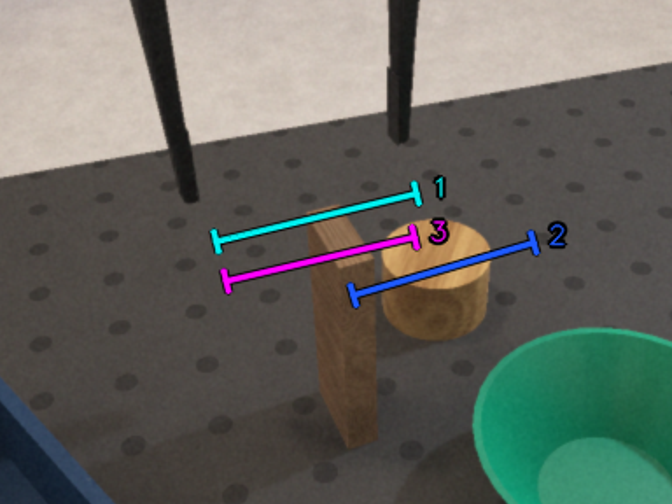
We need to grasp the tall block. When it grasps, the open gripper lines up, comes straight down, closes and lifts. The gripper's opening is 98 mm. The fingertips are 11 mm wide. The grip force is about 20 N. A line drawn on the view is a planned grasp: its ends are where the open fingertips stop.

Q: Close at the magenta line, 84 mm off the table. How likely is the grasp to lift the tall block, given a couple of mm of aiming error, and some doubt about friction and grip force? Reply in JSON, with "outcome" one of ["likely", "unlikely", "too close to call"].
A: {"outcome": "unlikely"}
